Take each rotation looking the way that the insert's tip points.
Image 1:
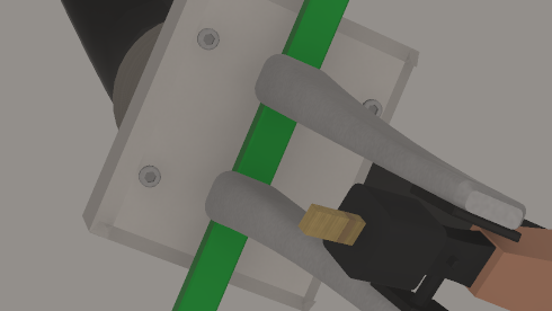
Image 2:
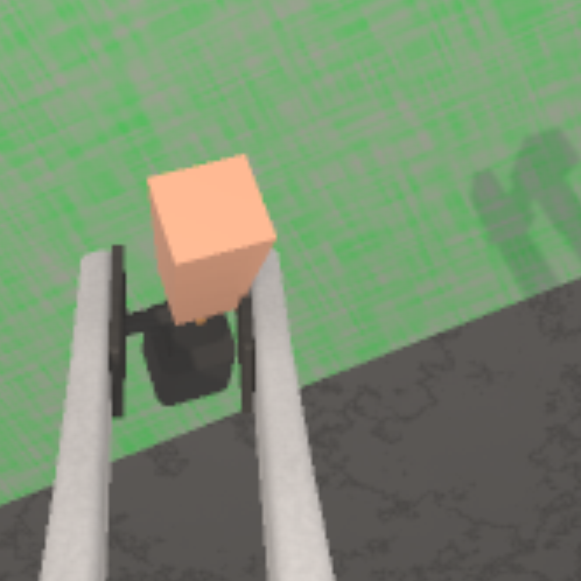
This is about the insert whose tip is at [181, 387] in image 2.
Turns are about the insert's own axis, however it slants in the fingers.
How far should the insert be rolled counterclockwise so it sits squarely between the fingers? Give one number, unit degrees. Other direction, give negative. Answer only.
-16
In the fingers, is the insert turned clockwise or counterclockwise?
Counterclockwise
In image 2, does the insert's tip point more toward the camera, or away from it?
Away
